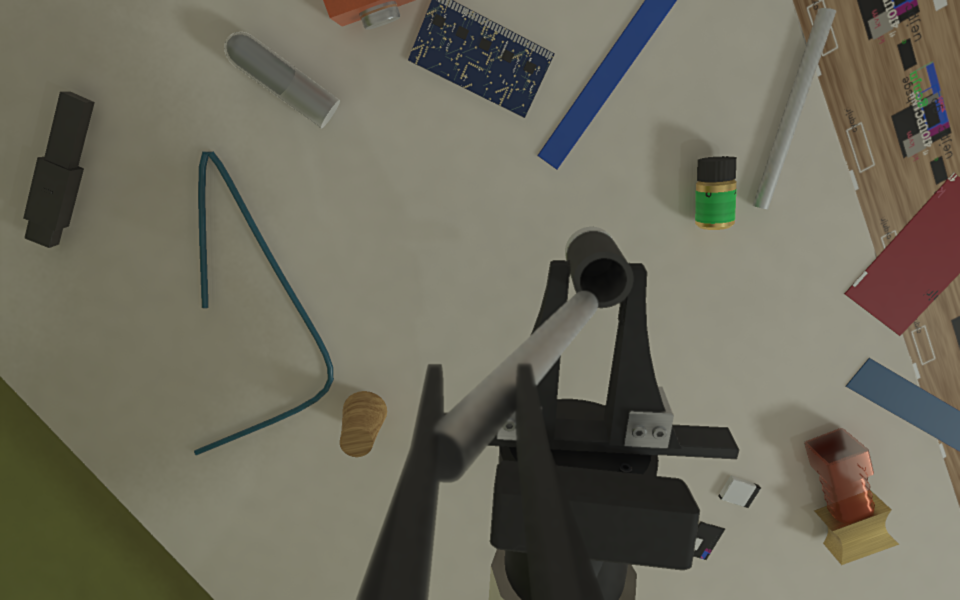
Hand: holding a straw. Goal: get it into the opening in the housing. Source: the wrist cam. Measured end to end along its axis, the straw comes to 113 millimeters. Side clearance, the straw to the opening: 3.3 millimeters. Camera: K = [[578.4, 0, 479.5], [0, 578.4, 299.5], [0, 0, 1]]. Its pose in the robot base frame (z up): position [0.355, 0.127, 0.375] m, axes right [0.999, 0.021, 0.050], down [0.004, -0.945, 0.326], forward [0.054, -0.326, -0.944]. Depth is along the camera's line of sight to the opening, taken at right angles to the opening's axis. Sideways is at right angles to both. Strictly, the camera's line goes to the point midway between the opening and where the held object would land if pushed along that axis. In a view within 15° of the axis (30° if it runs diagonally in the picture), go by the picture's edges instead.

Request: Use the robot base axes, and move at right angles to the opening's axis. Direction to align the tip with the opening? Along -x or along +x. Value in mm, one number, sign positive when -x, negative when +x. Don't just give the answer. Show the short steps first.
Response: Move right ≈ 8.7 mm, along [0.91, 0.41, 0.11]
Move to the far side ≈ -5.0 mm, along [0.40, -0.91, 0.03]
x: 8.7 × 0.91 + -5.0 × 0.4 = 5.9 mm
Answer: -5.9

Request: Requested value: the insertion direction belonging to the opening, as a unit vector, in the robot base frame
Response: [0.11, 0.01, -0.99]

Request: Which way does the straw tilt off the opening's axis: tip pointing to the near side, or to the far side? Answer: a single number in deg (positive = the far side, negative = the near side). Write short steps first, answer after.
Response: Tip at [584, 304]
50 mm back along its center line: [544, 347]
If it were straight, that would be at [604, 370]
The difference has a component of 37.0 px to the near side
At about 3.48 px/mm, that's 37.0 / 3.48 = 10.6 mm
Its rear end leans asin(10.6 / 50) = 12° that way, so its tip points to the far side
Answer: +12

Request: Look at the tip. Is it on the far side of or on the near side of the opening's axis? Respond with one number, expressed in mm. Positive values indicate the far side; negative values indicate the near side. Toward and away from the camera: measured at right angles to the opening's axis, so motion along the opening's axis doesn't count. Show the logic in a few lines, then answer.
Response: Tip at [584, 304], opening at [603, 280]
Gap along the axis ≈ 2.0 mm
Pushed straight in, it lands at [583, 302]
Its miss has a component of 13.7 px to the far side
Scale that way ≈ 2.75 px/mm
Offset = 13.7 / 2.75 = 5.0 mm
Answer: +5.0

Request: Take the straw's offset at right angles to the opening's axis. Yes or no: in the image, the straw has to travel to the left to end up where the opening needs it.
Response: No

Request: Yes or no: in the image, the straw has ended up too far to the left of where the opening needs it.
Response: Yes

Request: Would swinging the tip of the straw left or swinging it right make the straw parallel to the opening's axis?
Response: left

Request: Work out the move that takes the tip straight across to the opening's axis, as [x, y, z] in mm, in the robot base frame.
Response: [5.9, 8.1, 0.8]

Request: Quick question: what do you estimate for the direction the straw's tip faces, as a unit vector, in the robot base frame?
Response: [0.42, -0.08, -0.90]

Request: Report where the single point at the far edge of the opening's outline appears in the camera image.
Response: [610, 300]

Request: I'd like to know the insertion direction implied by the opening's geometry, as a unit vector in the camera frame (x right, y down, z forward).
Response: [0.06, -0.34, 0.94]

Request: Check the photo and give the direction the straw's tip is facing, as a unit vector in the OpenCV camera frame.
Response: [0.37, -0.22, 0.90]

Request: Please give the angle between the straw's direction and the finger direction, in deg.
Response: 23
